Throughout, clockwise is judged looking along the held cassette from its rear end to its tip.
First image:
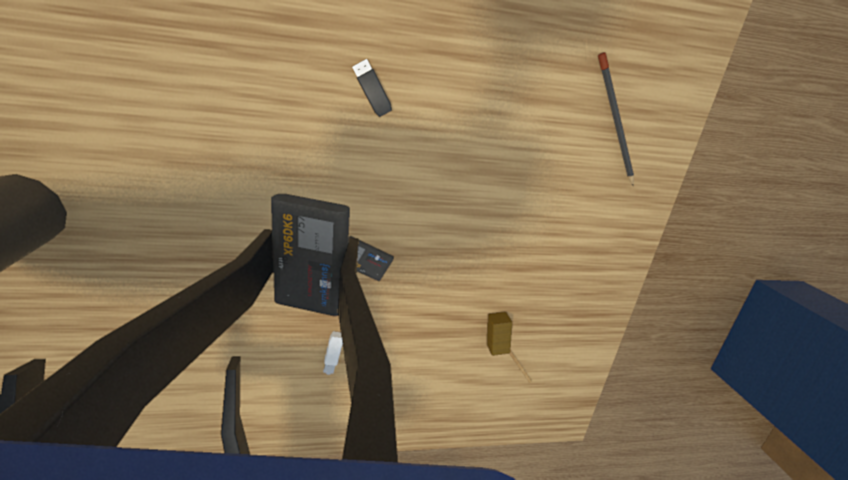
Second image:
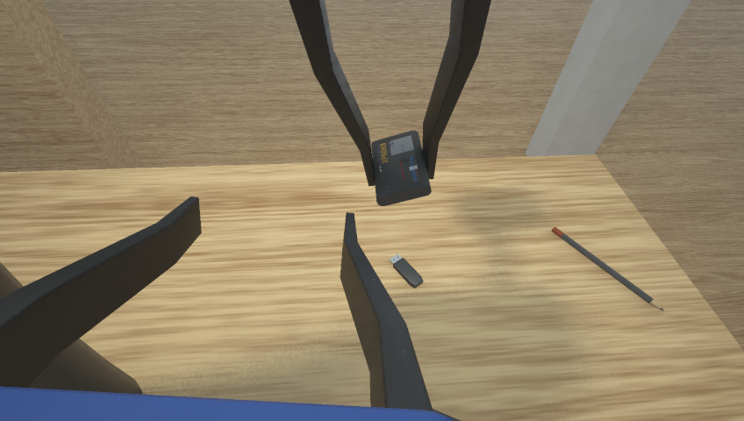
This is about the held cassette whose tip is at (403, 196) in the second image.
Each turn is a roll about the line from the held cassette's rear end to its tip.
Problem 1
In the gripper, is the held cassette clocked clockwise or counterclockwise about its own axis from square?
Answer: clockwise
